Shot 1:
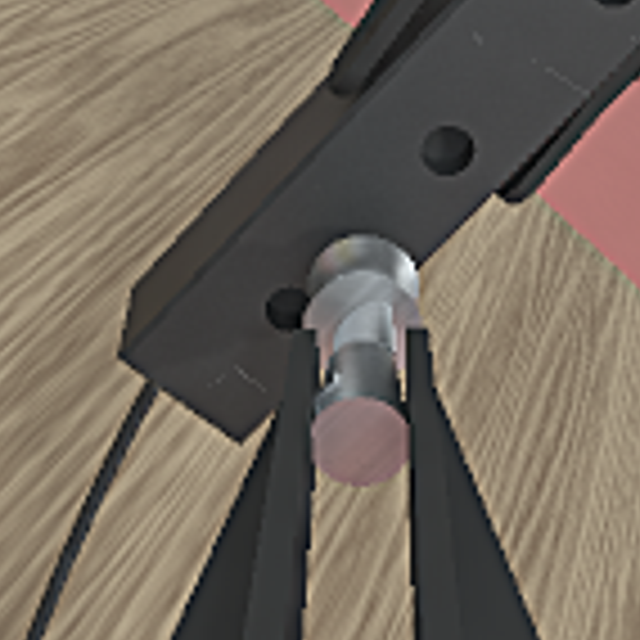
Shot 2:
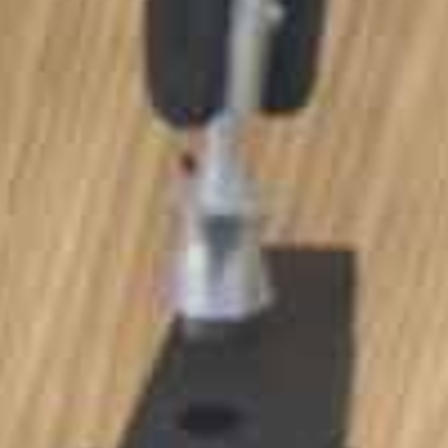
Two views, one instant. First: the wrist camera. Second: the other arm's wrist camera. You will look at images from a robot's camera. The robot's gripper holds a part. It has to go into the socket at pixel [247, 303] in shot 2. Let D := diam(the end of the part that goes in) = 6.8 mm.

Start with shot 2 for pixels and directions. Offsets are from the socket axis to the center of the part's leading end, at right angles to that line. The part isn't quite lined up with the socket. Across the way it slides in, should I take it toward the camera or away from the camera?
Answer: away
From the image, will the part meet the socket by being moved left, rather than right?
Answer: No
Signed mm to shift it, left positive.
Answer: -4.8 mm
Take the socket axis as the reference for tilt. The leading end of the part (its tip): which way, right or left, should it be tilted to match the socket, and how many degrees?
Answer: Right, 5°
